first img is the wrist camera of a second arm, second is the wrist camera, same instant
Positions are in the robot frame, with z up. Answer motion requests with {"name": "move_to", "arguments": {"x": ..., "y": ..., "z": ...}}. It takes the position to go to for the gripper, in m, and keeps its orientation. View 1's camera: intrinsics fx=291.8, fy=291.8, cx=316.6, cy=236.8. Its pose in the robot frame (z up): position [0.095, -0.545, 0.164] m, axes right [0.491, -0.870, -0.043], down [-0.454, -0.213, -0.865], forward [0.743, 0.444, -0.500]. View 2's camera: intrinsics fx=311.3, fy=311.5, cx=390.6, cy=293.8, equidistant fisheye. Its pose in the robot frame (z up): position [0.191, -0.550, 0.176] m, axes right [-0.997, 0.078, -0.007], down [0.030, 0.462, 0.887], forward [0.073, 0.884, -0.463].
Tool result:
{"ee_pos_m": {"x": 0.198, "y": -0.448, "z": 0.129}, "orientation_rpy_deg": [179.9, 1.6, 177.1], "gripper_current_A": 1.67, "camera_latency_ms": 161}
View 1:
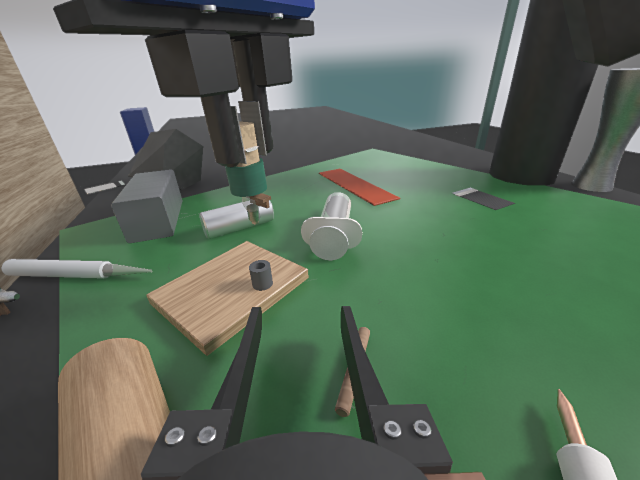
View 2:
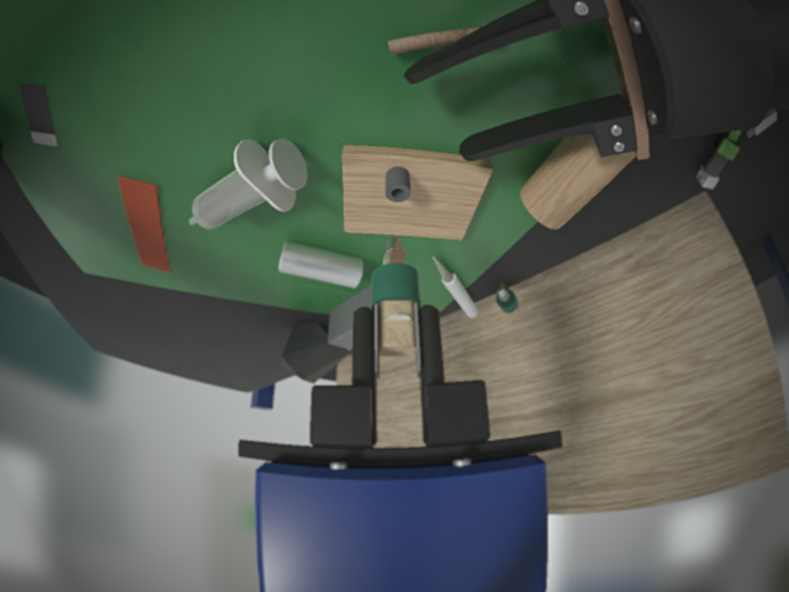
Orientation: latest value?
[179.9, 1.6, 177.1]

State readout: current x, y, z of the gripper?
{"x": 0.198, "y": -0.448, "z": 0.129}
